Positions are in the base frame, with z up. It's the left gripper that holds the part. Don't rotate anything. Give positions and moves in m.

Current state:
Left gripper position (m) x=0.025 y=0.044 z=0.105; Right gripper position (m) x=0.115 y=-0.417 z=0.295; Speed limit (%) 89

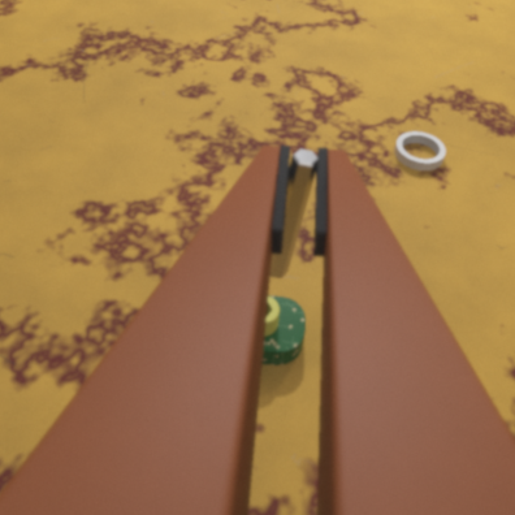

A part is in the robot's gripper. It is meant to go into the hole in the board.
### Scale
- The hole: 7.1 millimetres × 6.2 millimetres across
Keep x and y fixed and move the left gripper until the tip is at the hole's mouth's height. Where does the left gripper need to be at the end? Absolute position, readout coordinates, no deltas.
x=0.025 y=0.044 z=0.063

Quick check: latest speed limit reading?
89%

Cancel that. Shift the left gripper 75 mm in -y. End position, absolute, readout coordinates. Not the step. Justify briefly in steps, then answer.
Now at x=0.025 y=0.044 z=0.105
Move by x=0.000 y=-0.075 z=0.000
x: 0.025 + 0.000 = 0.025
y: 0.044 - 0.075 = -0.031
z: 0.105 + 0.000 = 0.105
Answer: x=0.025 y=-0.031 z=0.105
